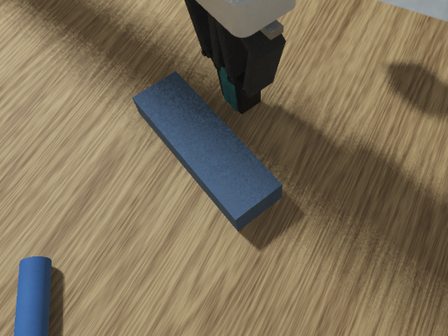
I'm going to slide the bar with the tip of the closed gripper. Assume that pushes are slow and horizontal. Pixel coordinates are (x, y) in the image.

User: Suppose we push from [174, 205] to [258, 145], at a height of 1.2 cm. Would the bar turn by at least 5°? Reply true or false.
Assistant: true
